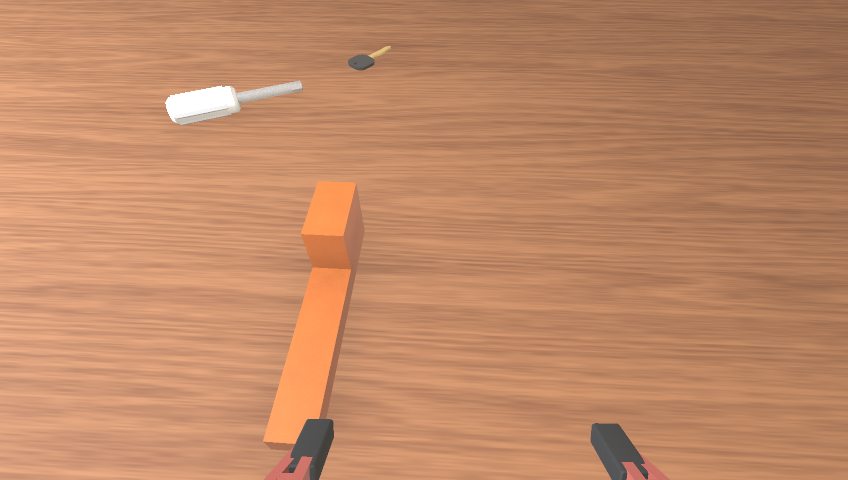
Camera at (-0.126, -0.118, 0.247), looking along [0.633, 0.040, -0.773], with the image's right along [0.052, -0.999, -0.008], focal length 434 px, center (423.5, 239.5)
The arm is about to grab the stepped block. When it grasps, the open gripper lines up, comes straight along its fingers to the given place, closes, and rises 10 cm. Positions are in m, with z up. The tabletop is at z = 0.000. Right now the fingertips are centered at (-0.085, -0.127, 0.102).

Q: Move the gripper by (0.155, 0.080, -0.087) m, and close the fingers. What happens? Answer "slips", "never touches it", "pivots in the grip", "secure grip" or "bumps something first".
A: secure grip

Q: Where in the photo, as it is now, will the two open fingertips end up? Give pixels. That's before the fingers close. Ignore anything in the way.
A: (282, 230) and (397, 231)

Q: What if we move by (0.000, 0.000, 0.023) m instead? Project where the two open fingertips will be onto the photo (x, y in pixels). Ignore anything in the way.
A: (319, 403) and (615, 407)

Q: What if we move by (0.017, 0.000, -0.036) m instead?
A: (355, 410) and (556, 413)

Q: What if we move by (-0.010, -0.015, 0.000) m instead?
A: (377, 465) and (647, 469)

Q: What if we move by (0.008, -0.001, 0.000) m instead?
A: (342, 402) and (589, 406)

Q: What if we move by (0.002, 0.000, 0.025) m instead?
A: (320, 392) and (615, 396)

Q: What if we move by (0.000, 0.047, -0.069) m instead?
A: (255, 469) and (437, 472)

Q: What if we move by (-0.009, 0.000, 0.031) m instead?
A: (306, 429) and (634, 434)
